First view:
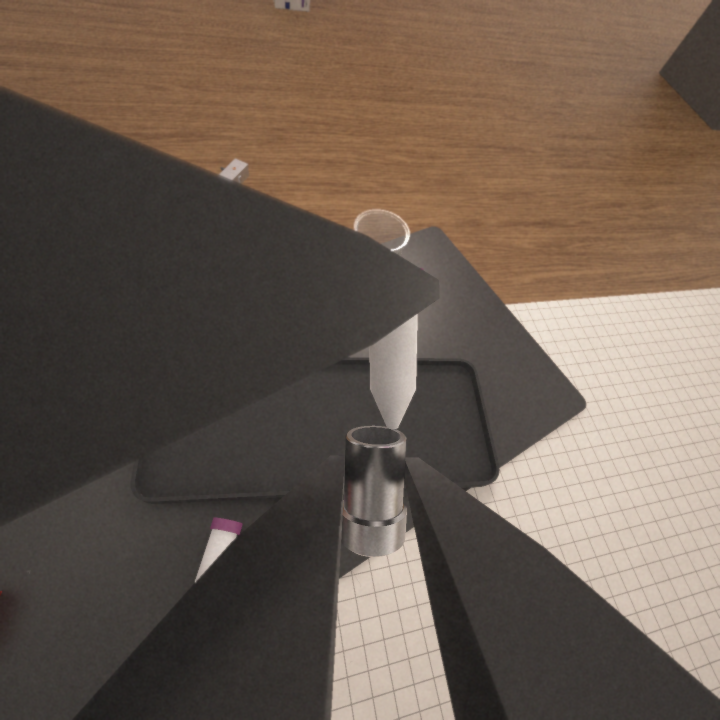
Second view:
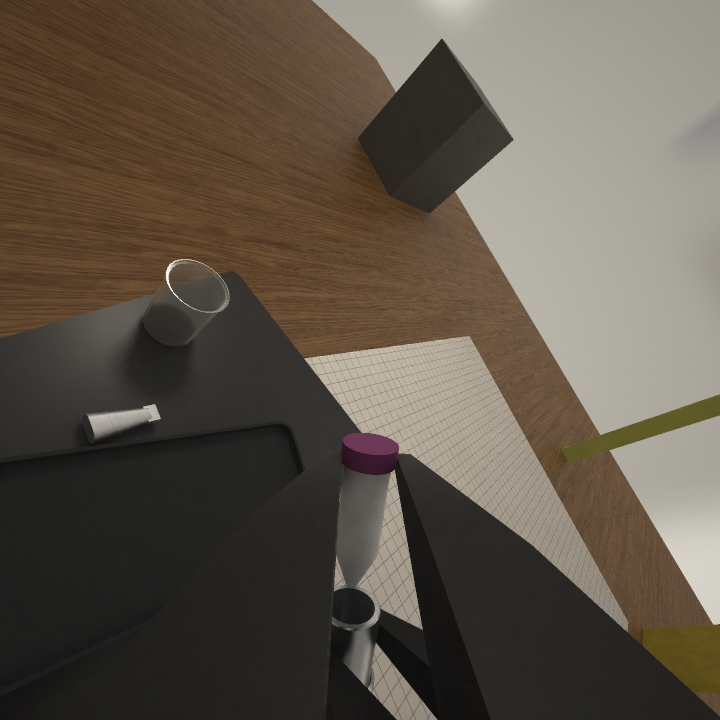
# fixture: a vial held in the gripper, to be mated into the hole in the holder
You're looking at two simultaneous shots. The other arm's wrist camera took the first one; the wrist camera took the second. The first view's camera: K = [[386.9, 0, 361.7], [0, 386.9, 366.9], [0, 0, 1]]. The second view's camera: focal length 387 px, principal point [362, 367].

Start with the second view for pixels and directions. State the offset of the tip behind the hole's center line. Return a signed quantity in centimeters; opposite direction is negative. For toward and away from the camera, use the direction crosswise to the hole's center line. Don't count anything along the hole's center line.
0.97
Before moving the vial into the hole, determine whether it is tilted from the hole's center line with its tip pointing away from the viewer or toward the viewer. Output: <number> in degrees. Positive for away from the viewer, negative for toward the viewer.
3.1
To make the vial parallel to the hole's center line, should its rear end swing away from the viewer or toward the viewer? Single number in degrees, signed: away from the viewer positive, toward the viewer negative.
3.1
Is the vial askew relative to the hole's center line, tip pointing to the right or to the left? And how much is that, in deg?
Right, 0.3 deg
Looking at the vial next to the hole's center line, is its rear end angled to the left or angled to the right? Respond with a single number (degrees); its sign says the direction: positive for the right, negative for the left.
-0.3
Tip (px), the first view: [392, 427]
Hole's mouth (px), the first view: [375, 435]
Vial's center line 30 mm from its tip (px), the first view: [393, 342]
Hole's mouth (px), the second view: [350, 605]
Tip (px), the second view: [351, 584]
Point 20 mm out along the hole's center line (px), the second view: [358, 549]
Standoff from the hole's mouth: 0.03 cm
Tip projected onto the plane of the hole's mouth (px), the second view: [351, 584]
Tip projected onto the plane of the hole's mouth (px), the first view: [392, 428]
